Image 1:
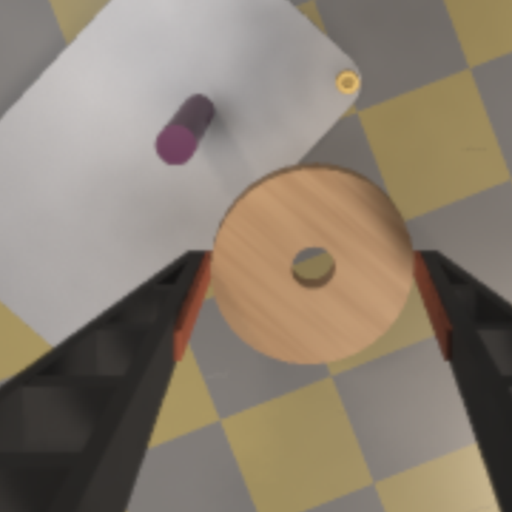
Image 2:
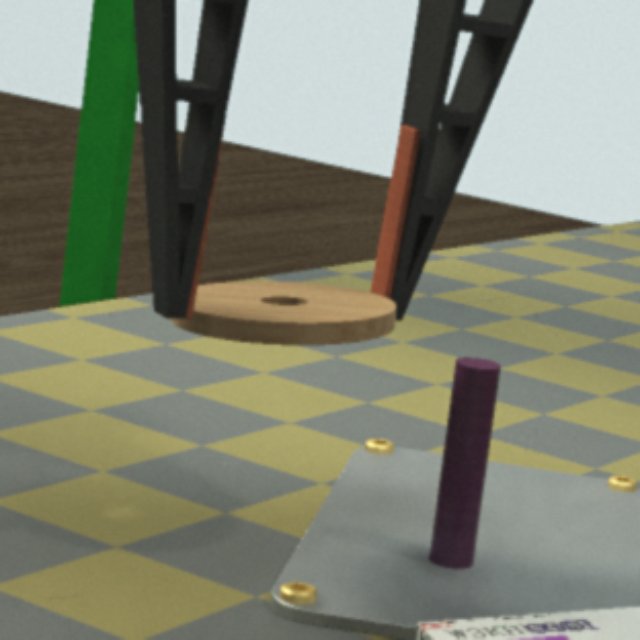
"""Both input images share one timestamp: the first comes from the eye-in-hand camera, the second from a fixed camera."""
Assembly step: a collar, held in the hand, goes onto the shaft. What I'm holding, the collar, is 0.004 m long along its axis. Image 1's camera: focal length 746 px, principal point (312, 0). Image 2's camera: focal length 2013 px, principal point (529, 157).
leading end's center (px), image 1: (311, 258)
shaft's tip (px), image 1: (175, 145)
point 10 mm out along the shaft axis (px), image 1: (168, 156)
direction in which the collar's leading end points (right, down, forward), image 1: [-0.08, -0.11, 0.99]
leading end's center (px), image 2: (283, 323)
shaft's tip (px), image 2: (478, 363)
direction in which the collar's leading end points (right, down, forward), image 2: [-0.06, 0.99, 0.10]
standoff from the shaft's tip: 3 mm
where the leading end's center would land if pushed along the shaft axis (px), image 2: (281, 336)
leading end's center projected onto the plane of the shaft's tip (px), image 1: (311, 254)
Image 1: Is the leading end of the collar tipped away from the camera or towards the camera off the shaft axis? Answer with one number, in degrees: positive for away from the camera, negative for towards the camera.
-3
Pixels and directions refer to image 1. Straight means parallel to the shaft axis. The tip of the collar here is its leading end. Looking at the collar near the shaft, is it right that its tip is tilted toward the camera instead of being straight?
Yes
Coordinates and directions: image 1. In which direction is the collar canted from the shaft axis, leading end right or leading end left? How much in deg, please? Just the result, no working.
left, 3°
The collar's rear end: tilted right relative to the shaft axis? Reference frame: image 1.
yes
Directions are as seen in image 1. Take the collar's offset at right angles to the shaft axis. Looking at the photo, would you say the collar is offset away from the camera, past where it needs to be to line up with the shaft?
Yes
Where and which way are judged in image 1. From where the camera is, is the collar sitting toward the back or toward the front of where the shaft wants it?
back
